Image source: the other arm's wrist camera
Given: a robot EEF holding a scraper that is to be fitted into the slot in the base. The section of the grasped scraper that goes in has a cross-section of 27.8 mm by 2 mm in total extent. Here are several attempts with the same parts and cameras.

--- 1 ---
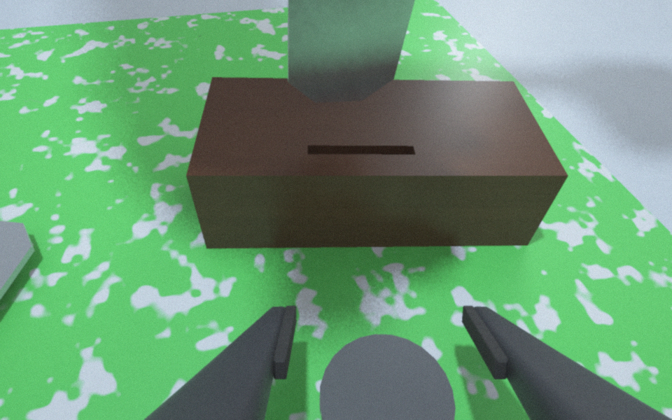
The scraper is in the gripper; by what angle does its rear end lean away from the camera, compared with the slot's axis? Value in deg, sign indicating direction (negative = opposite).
-11
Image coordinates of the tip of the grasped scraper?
(338, 100)
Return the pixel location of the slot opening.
(361, 149)
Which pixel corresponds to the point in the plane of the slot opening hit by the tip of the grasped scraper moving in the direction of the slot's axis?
(337, 126)
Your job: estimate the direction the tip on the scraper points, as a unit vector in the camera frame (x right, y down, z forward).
[-0.10, 0.52, 0.85]
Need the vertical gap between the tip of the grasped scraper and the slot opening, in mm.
8.9

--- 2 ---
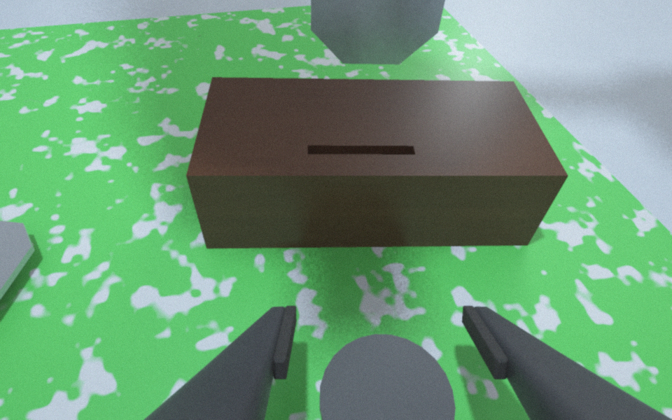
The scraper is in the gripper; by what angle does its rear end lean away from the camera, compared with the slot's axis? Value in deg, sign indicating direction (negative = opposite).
0
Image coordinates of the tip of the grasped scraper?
(370, 63)
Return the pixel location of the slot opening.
(361, 149)
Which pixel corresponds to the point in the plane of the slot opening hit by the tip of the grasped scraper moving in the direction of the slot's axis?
(361, 149)
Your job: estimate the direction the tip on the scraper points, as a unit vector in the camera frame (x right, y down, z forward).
[-0.04, 0.68, 0.74]
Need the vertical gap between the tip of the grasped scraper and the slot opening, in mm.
26.0

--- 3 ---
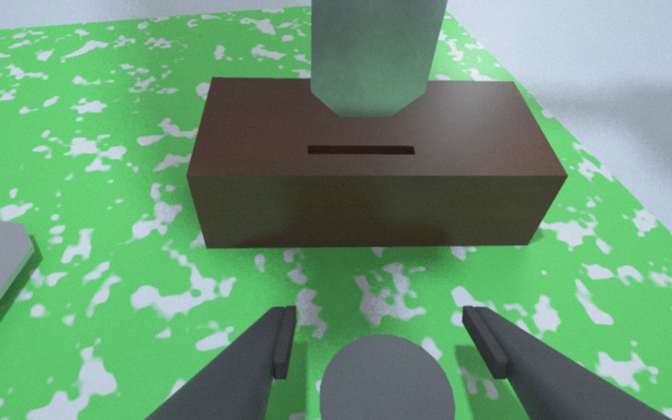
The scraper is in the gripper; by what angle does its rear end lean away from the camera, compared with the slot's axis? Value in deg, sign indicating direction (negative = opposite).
-5
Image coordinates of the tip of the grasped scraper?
(364, 115)
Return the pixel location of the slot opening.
(361, 149)
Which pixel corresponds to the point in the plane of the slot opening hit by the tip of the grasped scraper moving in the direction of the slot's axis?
(361, 148)
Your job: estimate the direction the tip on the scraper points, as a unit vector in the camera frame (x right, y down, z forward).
[-0.05, 0.61, 0.79]
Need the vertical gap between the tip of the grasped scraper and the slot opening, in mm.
10.9

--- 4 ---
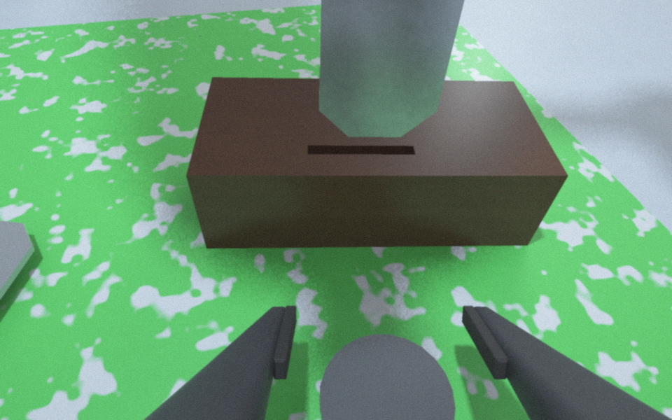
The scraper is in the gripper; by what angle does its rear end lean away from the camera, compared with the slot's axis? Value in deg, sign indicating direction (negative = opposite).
0
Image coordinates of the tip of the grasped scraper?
(374, 135)
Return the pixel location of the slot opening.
(361, 149)
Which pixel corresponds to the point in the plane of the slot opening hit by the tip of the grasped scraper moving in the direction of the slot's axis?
(370, 165)
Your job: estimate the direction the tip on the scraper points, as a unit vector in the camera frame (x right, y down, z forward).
[-0.04, 0.68, 0.74]
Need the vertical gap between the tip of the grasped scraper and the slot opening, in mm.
9.8

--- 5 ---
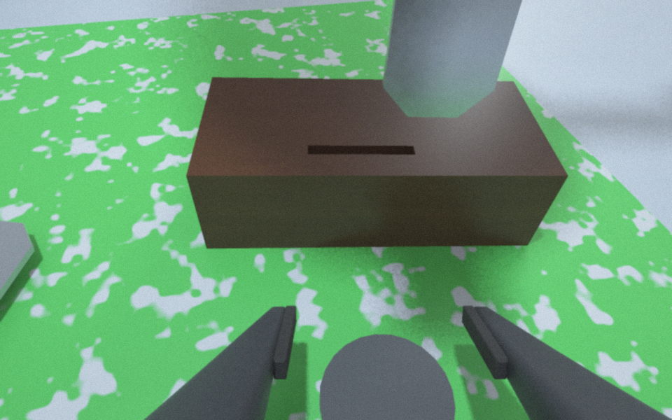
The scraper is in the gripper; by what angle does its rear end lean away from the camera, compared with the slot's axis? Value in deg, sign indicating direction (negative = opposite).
+6
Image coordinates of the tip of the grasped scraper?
(432, 116)
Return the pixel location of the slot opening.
(361, 149)
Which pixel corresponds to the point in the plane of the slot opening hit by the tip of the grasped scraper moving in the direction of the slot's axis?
(423, 150)
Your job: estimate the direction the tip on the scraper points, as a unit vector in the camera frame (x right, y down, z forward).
[-0.06, 0.75, 0.66]
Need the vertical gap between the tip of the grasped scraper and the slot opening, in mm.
11.4

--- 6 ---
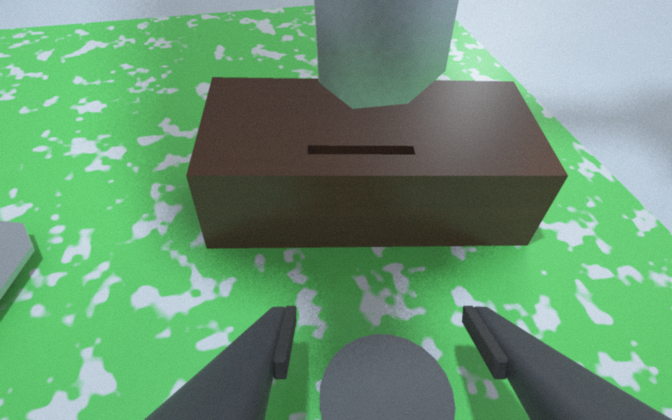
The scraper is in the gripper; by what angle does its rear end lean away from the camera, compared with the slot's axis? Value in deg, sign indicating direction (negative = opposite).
-2
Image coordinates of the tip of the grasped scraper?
(380, 104)
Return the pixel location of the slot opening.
(361, 149)
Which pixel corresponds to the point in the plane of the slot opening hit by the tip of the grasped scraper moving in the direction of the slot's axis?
(371, 167)
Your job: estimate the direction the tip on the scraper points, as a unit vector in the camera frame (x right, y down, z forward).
[0.02, 0.65, 0.76]
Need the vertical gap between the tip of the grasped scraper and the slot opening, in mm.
19.6

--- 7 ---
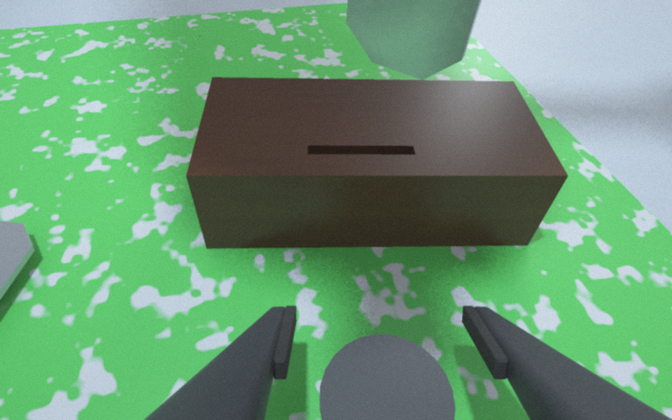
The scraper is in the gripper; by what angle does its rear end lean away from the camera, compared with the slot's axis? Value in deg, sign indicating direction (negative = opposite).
-4
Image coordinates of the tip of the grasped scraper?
(397, 70)
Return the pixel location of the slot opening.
(361, 149)
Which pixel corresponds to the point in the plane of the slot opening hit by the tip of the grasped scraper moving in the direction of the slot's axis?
(384, 149)
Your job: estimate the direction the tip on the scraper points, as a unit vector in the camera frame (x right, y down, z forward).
[-0.05, 0.63, 0.78]
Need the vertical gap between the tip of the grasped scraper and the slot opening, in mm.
24.3
